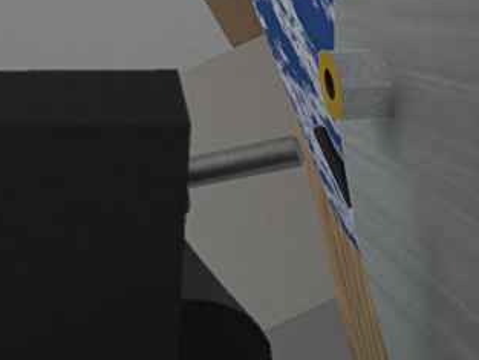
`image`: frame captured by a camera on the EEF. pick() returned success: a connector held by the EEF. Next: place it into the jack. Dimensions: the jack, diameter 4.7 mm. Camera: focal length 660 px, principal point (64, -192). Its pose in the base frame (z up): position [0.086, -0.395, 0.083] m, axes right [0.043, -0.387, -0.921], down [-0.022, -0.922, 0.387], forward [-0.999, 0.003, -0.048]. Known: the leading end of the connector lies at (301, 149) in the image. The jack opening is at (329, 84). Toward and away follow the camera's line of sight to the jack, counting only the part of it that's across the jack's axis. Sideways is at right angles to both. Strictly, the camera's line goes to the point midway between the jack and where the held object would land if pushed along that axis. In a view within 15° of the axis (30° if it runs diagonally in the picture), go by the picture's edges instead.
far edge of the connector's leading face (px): (301, 148)
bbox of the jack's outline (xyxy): [324, 68, 335, 100]
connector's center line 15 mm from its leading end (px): (198, 170)
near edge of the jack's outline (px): (334, 83)
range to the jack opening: 12.0 cm
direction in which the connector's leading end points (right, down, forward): [0.92, -0.32, -0.22]
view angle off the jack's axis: 74 deg
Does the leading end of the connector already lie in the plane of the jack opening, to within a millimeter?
no
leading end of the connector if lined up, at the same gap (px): (277, 87)
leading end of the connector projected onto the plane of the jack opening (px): (360, 146)
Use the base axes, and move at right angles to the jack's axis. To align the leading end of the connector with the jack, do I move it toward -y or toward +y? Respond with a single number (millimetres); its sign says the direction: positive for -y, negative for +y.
-3.6
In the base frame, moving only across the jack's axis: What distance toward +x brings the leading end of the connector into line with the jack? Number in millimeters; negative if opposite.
-11.4
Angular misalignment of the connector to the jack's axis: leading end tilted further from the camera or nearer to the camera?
nearer
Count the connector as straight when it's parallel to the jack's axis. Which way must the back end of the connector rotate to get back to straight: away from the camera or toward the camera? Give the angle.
Toward the camera, 16°
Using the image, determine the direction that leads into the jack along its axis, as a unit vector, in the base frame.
[0.09, -0.32, -0.94]
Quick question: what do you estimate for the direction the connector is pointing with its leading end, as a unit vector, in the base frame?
[0.27, -0.06, -0.96]
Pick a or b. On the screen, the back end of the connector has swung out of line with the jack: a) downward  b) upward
a
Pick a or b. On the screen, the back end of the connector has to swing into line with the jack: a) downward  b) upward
b
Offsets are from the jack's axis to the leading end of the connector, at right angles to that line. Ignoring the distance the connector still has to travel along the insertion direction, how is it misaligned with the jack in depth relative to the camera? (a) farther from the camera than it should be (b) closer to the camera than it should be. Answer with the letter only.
b
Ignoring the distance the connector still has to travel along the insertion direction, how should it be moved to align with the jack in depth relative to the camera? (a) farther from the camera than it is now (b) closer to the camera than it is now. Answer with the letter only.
a
